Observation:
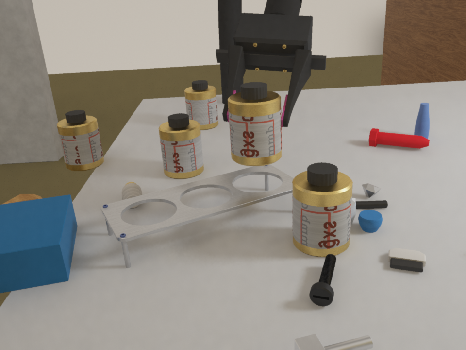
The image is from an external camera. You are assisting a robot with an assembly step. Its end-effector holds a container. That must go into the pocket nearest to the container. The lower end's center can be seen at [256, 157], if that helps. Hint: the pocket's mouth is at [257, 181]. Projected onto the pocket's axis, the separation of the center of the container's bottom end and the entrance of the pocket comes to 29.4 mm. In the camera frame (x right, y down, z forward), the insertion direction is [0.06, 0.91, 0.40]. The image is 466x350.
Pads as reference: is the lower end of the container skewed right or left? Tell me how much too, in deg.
4° right
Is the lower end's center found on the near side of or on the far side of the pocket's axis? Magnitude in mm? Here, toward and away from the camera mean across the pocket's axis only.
Can't tell exactly from this view: somewhere between 7.0 mm to the near side and 5.0 mm to the far side. A closer look or another angle would help.
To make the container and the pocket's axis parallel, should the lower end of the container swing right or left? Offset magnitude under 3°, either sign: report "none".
none
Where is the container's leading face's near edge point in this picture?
[256, 166]
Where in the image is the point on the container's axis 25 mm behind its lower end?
[255, 135]
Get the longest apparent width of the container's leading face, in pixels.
47
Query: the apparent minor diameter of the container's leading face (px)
17
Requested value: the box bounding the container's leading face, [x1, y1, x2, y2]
[233, 149, 279, 166]
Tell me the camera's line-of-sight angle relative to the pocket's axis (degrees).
65
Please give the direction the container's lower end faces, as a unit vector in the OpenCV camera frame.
[0.06, 0.91, 0.40]
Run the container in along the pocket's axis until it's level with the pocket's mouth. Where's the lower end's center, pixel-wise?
[257, 181]
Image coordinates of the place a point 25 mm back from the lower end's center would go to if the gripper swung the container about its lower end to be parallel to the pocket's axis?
[255, 135]
